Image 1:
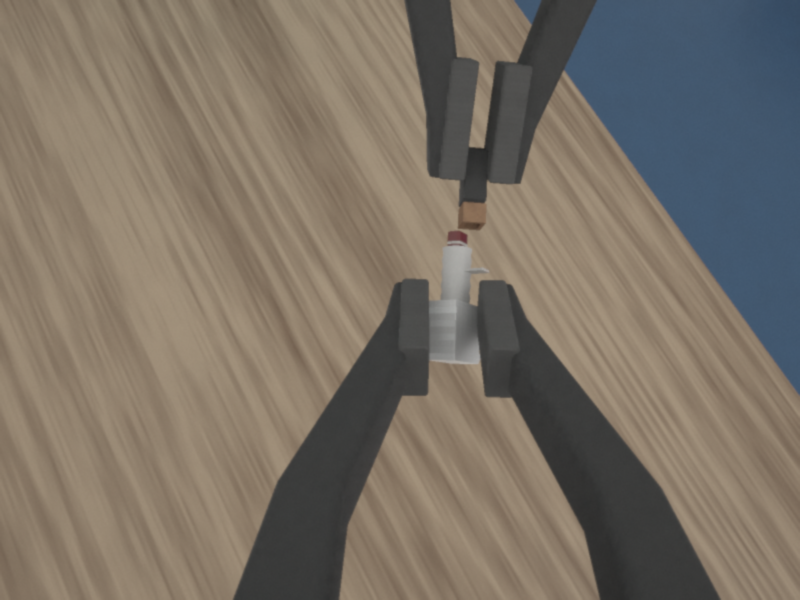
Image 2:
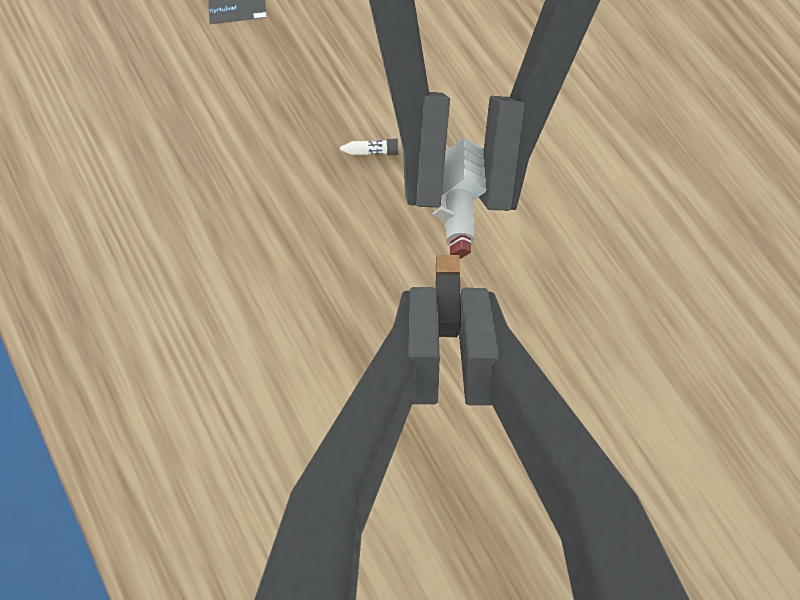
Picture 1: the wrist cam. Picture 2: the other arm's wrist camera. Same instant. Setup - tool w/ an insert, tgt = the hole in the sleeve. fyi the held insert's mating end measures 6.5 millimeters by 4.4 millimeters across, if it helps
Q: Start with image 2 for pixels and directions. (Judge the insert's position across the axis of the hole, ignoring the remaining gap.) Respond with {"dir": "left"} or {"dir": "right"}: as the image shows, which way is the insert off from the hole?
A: {"dir": "right"}
